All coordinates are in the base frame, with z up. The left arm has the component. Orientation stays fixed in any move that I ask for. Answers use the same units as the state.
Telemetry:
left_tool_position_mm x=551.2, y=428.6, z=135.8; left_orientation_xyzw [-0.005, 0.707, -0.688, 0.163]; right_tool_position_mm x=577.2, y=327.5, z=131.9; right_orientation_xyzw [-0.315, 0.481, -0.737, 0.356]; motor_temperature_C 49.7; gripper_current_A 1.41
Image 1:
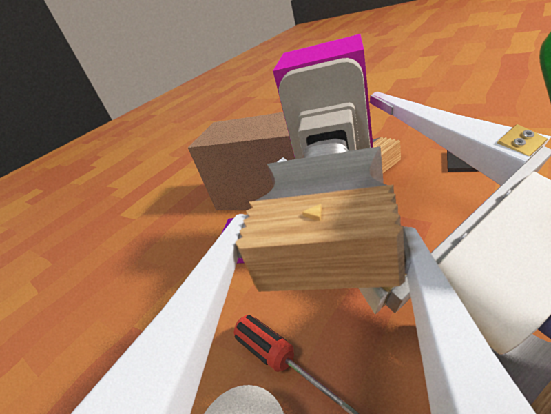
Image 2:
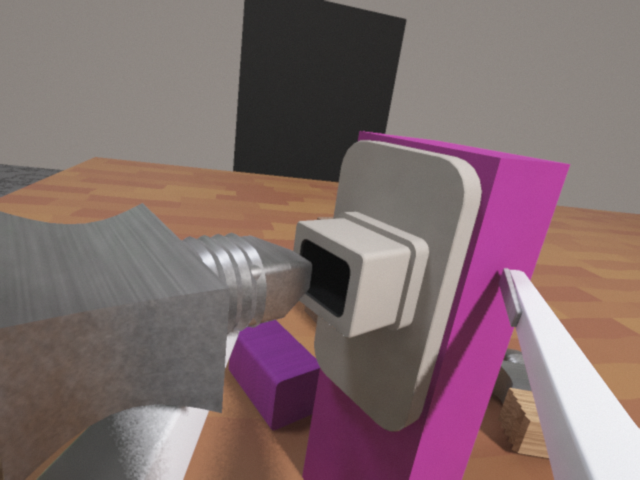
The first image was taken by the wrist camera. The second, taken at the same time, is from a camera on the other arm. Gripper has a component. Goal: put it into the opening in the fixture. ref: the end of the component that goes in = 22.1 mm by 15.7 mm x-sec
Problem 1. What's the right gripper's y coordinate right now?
327.5
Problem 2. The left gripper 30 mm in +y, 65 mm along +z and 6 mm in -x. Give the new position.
x=545.2, y=458.6, z=200.8
